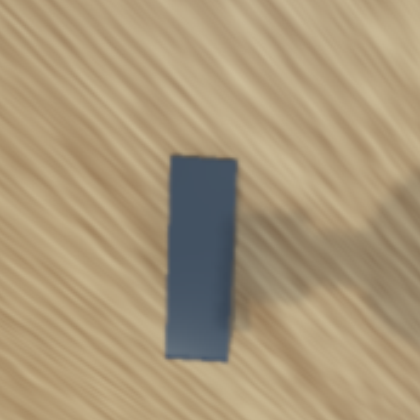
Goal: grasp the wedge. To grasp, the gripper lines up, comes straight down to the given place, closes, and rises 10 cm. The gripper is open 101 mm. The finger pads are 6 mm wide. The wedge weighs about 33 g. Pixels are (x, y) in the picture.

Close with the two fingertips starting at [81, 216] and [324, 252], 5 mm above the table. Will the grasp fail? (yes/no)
no
